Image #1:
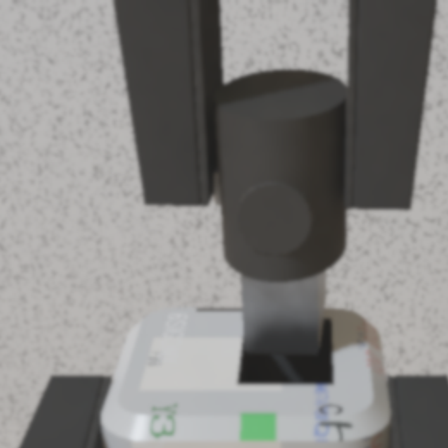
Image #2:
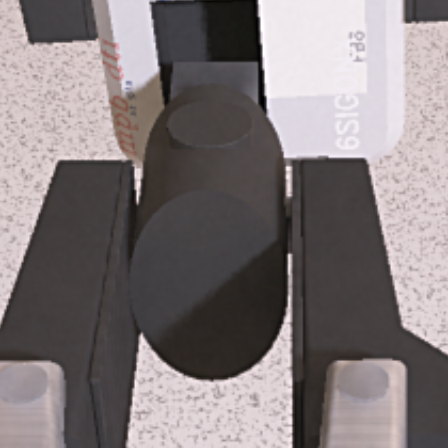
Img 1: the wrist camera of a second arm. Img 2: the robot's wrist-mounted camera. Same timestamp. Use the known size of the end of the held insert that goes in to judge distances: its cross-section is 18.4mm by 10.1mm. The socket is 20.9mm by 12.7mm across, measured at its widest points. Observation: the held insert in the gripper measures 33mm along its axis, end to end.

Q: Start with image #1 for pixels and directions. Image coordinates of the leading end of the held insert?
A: [287, 327]
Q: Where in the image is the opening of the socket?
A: [287, 349]
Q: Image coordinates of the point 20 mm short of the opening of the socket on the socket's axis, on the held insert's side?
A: [285, 208]
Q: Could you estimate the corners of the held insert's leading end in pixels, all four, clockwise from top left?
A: [260, 301], [324, 302], [317, 355], [246, 353]
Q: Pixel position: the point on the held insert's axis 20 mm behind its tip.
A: [284, 189]
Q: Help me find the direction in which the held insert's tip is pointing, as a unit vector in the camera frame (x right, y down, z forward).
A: [0.01, 0.84, 0.54]
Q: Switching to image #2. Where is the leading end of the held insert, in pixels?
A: [217, 122]
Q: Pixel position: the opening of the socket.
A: [212, 75]
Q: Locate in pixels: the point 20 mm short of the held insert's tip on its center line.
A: [212, 219]
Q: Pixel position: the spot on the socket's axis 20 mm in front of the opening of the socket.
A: [204, 170]
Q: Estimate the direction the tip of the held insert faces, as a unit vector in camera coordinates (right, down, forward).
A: [-0.01, -0.62, 0.78]
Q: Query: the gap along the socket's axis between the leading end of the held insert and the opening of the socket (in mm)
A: 0.3
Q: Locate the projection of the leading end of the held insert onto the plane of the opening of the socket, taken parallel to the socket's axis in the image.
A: [217, 121]
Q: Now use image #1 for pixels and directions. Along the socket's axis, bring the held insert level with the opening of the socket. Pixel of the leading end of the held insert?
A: [287, 328]
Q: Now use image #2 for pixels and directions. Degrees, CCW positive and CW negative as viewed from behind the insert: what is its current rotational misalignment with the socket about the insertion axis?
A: -4.1°
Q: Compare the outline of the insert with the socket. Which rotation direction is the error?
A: Clockwise
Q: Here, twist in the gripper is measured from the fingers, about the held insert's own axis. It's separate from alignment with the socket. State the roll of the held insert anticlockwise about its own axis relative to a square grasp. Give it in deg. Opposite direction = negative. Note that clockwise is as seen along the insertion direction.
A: -0.9
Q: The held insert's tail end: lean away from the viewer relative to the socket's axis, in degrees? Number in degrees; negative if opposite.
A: -0.4
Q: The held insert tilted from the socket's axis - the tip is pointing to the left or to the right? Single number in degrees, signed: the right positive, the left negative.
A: -0.6
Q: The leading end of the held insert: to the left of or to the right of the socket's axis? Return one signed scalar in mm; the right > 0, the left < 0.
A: 1.1
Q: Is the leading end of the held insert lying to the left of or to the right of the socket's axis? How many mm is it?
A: 1.1 mm right
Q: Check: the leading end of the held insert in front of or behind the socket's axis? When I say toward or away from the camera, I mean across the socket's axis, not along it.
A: Behind
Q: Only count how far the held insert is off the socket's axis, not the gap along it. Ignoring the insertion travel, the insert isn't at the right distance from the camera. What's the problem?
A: It's too far from the camera.
